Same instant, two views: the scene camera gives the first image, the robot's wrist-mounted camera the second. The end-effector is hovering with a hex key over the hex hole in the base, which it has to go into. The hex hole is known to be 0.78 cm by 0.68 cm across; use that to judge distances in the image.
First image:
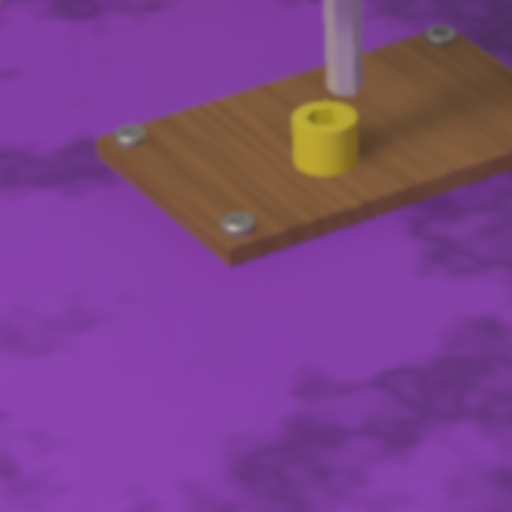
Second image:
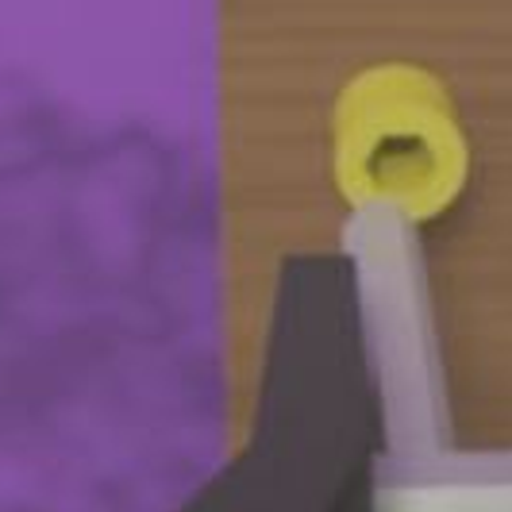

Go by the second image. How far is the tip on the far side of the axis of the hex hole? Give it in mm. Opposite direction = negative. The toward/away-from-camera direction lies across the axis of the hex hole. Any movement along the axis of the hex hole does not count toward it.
+3
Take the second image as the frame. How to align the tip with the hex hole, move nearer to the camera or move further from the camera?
nearer
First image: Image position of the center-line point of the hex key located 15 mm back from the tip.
(343,21)
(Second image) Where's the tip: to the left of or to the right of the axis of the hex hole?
left
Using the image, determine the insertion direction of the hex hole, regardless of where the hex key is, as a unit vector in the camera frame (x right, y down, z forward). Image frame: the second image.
[-0.05, -0.29, 0.96]
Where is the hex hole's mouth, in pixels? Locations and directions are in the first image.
(324,117)
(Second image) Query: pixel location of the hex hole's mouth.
(401,164)
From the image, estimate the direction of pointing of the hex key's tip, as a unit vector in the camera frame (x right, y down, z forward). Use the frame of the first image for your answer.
[0.02, 0.77, 0.64]
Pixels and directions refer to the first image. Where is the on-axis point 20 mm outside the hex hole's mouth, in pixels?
(321,26)
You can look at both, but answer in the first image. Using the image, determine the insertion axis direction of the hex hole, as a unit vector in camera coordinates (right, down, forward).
[0.02, 0.77, 0.64]
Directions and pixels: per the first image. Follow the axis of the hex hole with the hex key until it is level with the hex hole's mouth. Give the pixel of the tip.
(346,117)
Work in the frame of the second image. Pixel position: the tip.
(379,227)
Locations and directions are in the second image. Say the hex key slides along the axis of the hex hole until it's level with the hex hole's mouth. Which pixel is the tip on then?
(375,196)
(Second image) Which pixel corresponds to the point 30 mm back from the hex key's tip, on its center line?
(404,422)
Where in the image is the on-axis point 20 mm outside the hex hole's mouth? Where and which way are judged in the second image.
(419,269)
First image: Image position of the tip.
(345,89)
